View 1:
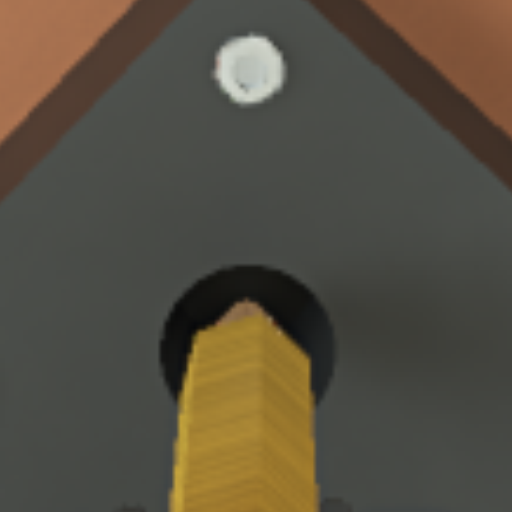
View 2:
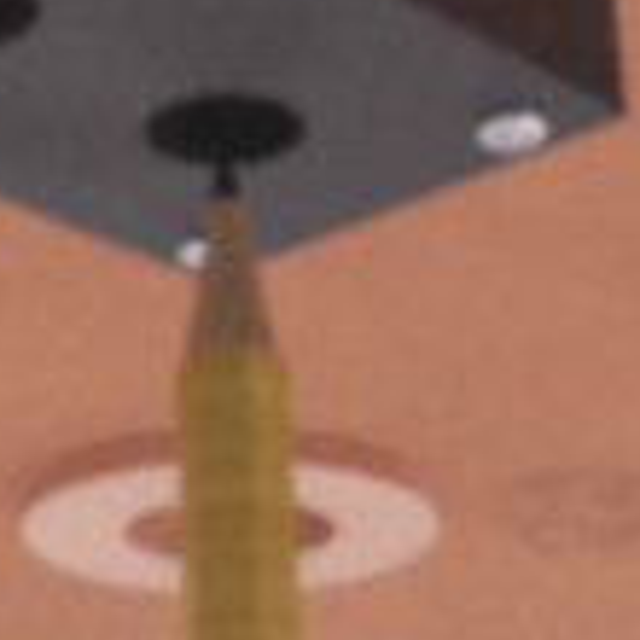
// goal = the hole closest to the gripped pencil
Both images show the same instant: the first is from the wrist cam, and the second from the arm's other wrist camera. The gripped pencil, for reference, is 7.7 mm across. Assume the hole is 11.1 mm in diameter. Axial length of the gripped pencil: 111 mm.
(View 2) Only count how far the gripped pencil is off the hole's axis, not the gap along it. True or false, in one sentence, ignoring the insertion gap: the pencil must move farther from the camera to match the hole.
False, it must not move farther from the camera.
